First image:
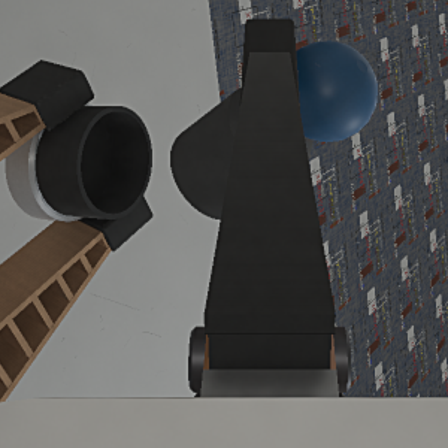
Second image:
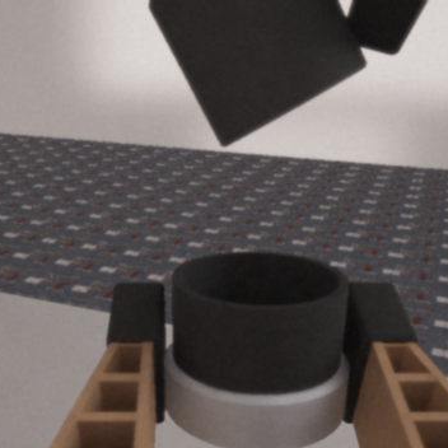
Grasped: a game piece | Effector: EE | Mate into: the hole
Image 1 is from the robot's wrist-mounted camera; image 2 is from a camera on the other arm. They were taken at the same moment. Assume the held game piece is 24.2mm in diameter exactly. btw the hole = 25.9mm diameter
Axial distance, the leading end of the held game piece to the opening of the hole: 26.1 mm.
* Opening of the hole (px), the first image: (116, 162)
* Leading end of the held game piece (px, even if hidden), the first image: (209, 173)
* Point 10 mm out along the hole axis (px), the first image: (147, 163)
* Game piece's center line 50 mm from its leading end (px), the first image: (353, 72)
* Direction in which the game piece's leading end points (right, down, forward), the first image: [-0.64, 0.53, 0.56]
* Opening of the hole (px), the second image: (259, 276)
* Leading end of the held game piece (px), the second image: (292, 108)
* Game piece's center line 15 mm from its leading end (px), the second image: (246, 15)
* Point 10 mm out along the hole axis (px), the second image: (262, 216)
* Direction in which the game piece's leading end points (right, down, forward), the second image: [0.49, 0.85, 0.20]
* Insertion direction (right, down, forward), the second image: [0.00, 0.93, 0.37]
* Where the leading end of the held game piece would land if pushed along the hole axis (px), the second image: (282, 272)
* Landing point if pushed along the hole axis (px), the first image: (127, 169)
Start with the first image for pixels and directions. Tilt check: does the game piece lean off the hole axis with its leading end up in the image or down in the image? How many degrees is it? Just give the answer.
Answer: Down, 27°
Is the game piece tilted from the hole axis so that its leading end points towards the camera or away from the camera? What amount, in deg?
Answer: Away, 15°
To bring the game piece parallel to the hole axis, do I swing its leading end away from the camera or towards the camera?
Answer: Towards
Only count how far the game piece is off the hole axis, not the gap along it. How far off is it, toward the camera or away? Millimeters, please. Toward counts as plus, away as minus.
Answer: -4.3 mm
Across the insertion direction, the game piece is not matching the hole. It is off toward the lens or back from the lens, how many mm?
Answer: Back from the lens, 4.3 mm.
